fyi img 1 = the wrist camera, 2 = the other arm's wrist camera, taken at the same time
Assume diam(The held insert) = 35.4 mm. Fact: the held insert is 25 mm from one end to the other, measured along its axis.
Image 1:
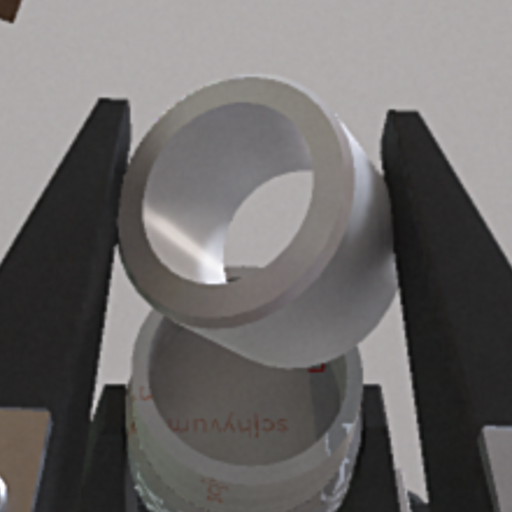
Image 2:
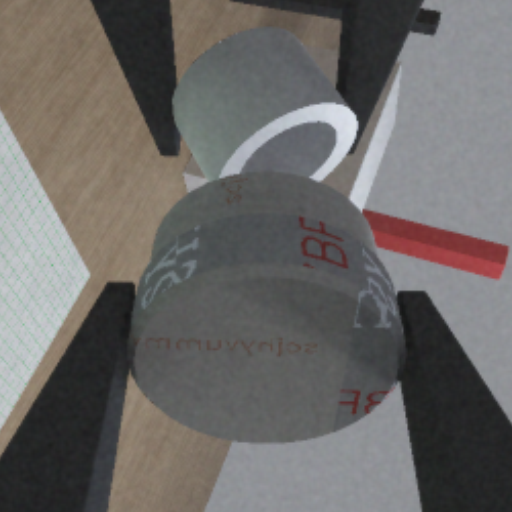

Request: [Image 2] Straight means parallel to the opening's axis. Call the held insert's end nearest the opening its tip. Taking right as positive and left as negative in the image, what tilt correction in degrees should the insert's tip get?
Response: -26.0°

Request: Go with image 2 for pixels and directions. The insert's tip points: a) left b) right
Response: b

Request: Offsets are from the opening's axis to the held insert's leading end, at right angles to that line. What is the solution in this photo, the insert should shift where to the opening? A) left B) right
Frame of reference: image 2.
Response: A

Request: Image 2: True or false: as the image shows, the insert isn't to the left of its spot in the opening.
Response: True

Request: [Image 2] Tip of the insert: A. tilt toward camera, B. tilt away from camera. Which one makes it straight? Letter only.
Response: A

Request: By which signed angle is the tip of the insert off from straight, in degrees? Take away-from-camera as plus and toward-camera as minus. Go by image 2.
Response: +21.8°

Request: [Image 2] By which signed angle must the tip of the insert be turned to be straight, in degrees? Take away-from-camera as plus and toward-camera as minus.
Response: -21.8°
